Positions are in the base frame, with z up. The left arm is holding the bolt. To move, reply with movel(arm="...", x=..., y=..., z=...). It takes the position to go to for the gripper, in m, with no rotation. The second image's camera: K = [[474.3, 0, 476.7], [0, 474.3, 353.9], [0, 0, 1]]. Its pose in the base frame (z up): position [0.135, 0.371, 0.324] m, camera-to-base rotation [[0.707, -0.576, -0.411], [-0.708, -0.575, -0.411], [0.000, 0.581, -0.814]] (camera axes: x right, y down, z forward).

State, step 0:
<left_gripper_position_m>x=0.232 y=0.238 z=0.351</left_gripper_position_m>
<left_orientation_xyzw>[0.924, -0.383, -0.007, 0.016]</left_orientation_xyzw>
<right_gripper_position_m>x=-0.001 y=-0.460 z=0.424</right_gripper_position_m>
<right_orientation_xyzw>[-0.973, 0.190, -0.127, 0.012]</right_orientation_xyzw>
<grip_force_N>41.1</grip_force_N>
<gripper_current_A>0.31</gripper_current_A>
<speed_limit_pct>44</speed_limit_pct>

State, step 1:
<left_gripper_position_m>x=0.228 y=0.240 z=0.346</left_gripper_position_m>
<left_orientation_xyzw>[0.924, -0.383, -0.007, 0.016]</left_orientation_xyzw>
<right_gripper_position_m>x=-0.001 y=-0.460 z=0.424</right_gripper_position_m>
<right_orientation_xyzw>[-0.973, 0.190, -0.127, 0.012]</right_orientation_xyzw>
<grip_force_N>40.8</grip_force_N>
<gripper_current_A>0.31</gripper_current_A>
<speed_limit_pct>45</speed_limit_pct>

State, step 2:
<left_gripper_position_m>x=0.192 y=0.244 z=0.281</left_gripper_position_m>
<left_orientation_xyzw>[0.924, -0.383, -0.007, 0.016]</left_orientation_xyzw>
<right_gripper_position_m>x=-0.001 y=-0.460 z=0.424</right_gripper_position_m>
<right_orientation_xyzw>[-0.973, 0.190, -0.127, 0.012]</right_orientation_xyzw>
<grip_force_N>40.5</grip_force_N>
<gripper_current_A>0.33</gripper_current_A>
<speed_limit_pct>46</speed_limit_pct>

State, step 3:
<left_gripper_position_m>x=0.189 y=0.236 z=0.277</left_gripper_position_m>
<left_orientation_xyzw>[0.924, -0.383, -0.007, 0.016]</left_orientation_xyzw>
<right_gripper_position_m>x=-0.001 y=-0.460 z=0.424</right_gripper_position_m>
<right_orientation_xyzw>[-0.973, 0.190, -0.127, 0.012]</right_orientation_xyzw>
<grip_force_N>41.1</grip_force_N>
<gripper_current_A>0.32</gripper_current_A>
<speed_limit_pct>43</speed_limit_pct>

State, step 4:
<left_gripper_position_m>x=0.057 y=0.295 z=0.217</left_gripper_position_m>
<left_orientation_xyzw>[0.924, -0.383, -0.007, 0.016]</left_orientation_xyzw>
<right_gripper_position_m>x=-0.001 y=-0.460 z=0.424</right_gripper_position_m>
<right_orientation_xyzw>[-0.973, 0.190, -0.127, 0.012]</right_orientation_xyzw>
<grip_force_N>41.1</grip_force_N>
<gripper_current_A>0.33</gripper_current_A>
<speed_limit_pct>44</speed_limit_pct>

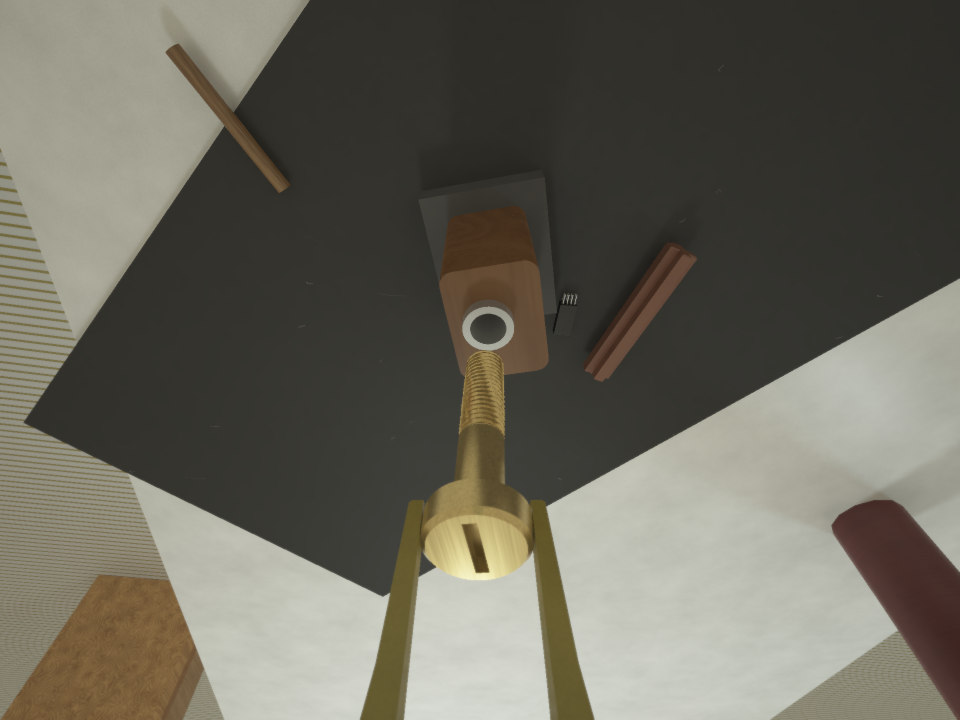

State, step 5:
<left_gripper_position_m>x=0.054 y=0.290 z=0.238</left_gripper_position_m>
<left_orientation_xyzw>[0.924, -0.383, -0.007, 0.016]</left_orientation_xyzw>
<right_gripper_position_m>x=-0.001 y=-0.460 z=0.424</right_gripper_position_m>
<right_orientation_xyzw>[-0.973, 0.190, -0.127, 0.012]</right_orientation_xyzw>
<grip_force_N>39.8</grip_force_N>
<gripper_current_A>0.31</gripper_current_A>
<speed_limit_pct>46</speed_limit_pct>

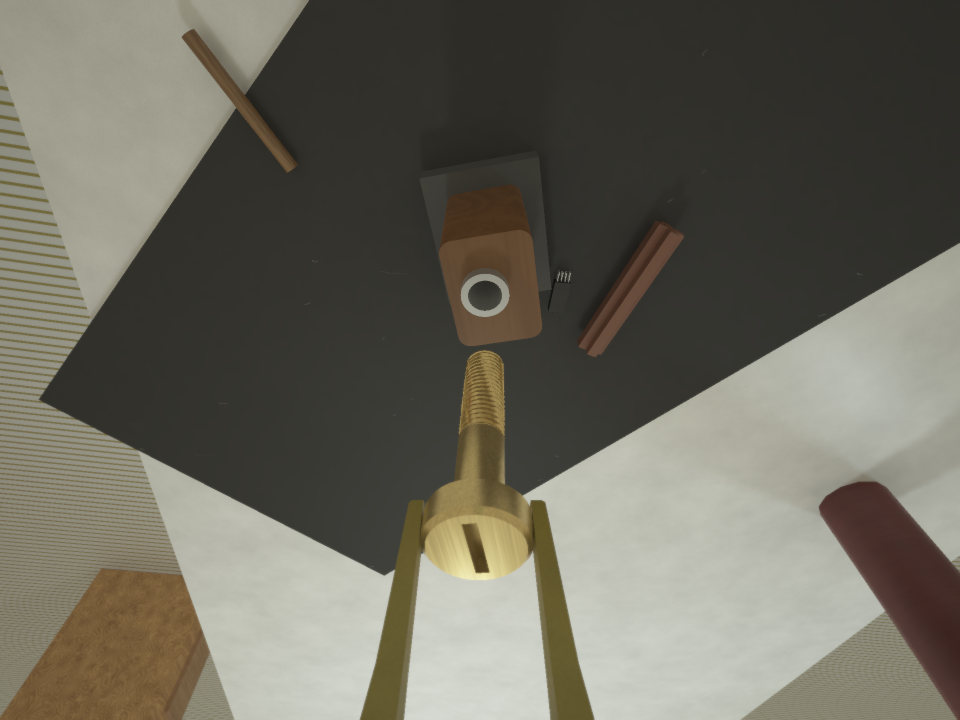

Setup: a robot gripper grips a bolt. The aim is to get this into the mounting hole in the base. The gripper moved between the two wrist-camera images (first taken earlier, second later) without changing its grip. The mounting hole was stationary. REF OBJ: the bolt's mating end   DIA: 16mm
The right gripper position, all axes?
x=-0.001 y=-0.460 z=0.424
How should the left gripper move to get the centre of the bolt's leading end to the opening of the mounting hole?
movel(arm="left", x=0.060, y=0.296, z=0.193)
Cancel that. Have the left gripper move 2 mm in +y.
movel(arm="left", x=0.054, y=0.292, z=0.238)
